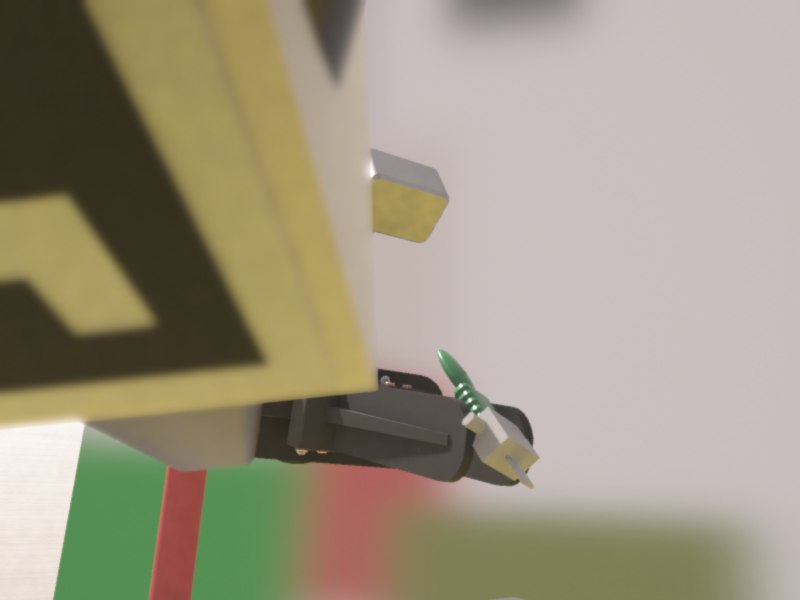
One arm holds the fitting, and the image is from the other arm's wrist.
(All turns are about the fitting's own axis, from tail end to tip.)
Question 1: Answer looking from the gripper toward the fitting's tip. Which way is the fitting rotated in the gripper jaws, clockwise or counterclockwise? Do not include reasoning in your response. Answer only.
Counterclockwise

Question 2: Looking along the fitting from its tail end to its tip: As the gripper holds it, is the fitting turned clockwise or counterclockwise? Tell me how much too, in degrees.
Counterclockwise, 24°

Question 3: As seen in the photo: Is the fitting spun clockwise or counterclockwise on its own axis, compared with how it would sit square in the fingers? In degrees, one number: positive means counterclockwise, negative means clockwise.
-24

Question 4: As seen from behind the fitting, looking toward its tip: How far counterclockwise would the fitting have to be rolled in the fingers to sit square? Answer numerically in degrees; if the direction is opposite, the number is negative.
-24

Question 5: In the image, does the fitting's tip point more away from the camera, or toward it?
Toward
